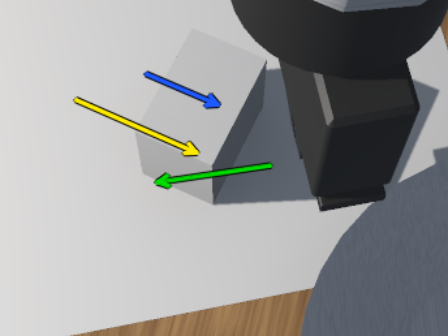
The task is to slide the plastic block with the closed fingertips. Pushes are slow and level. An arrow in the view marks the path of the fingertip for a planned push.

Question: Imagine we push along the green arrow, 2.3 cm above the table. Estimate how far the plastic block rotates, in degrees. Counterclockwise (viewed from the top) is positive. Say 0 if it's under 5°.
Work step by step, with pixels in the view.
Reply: The push goes from (270, 165) to (157, 182).
In the view, it goes mostly left.
The center of mass is at (202, 118).
The push's line passes below the center of mass.
Pushing left, below the center of mass, turns it clockwise.
Answer: -42
